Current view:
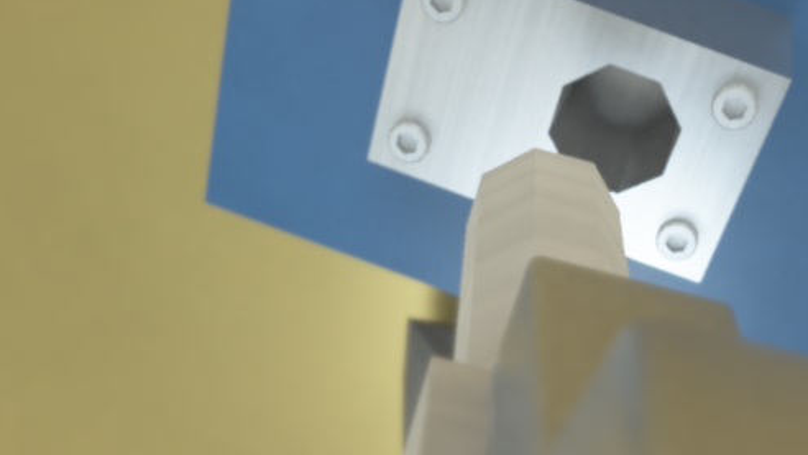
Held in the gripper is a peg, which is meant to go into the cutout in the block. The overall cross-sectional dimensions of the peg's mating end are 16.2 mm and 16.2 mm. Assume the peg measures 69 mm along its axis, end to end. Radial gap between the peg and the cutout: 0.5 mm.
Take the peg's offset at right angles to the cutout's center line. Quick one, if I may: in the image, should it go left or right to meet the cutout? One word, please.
right
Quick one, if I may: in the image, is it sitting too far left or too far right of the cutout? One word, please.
left
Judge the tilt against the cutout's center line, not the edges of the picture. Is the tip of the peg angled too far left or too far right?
Too far left
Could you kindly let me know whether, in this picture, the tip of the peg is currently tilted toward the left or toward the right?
The tip is tilted toward the left.
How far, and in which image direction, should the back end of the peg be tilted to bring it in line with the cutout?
12.1° to the left
